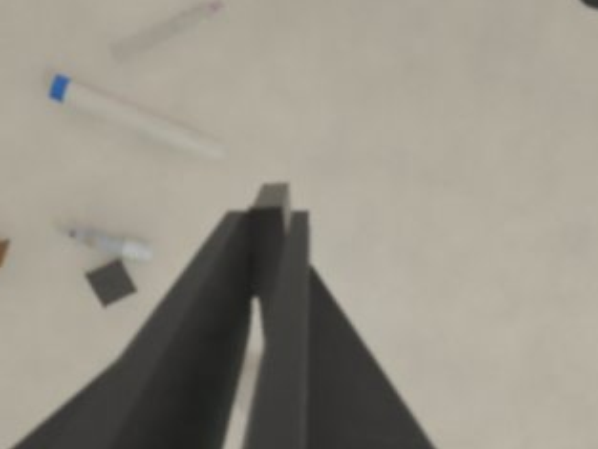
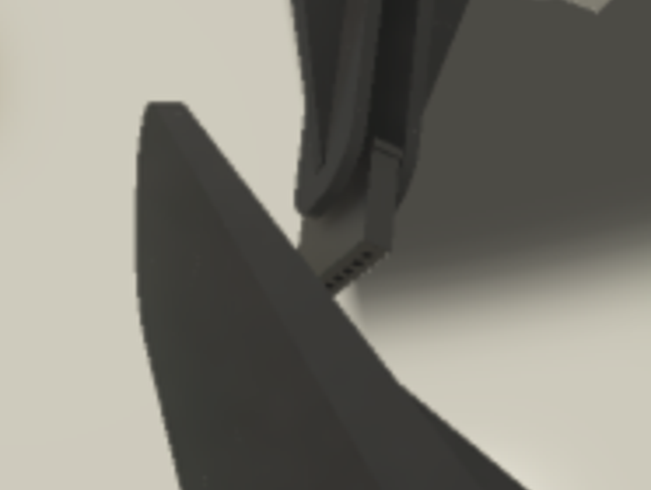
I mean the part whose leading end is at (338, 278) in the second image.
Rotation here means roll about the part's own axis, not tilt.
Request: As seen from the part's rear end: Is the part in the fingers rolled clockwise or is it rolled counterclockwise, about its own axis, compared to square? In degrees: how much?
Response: Counterclockwise, 4.2°
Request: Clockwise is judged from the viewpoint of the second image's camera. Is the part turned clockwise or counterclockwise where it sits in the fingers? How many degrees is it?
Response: Clockwise, 4.2°
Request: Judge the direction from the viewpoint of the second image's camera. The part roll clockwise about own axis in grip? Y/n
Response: Yes
